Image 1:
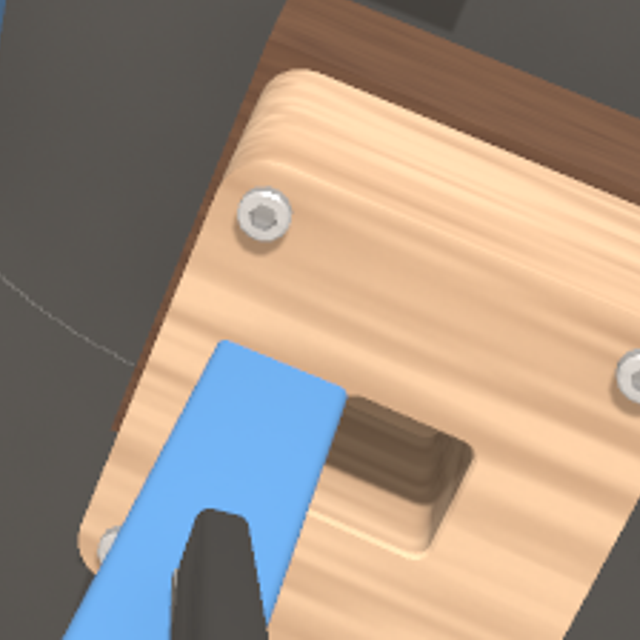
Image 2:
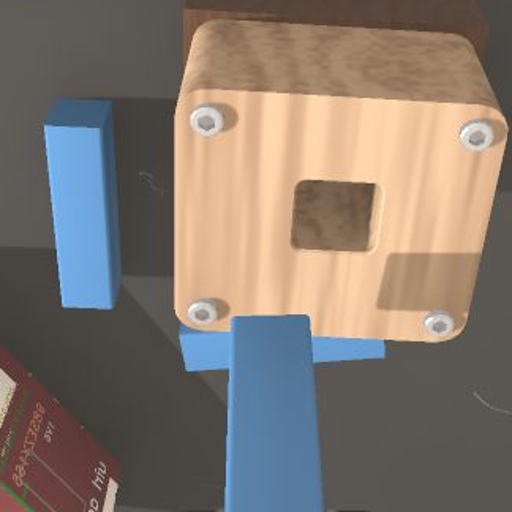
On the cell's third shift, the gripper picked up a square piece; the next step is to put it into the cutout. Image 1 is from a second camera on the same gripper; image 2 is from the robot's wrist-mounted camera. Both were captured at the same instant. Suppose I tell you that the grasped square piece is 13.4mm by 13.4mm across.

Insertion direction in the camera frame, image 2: [0.00, -0.50, 0.87]

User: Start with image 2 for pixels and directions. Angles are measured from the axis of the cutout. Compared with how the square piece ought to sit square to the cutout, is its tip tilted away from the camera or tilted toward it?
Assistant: Toward it

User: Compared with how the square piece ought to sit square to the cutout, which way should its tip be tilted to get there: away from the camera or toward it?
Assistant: Away from the camera
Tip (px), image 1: (264, 419)

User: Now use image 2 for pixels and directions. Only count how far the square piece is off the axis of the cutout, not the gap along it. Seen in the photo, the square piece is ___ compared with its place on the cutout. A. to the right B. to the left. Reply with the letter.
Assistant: B
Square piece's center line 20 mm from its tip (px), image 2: (272, 442)

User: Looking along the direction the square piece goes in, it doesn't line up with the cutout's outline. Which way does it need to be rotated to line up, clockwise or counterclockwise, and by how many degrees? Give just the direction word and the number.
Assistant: clockwise 3.8

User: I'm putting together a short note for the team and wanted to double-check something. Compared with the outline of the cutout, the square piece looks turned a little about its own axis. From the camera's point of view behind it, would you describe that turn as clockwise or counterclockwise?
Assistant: Counterclockwise
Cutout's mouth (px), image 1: (384, 478)
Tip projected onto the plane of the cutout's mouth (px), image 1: (287, 339)
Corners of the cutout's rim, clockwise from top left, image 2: (297, 180), (384, 185), (374, 254), (291, 250)
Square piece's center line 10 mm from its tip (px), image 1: (239, 478)
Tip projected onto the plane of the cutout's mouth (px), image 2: (272, 282)
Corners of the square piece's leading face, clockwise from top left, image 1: (219, 336), (350, 390), (308, 501), (182, 447)
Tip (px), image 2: (270, 342)
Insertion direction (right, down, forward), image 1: [0.19, -0.25, 0.95]

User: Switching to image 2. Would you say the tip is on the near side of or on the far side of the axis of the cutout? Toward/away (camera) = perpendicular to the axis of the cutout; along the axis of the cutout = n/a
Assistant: Far side

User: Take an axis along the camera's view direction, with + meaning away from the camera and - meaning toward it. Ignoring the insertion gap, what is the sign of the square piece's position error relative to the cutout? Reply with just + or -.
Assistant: +
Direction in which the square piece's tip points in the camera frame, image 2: [-0.03, -0.56, 0.83]
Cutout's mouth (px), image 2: (336, 218)
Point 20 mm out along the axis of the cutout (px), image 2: (342, 291)
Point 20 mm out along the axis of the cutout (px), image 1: (367, 596)

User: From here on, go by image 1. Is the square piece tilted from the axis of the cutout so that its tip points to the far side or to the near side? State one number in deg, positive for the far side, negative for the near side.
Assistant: -1.3
